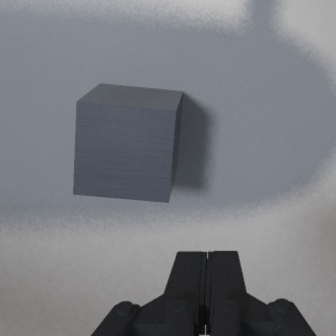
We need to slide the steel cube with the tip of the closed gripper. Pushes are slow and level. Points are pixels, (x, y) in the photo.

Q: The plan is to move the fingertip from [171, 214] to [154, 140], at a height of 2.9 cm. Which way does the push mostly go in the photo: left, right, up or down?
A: up

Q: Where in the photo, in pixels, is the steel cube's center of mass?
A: [132, 139]

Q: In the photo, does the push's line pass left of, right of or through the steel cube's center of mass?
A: Right of it

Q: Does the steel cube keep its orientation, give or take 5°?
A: No.
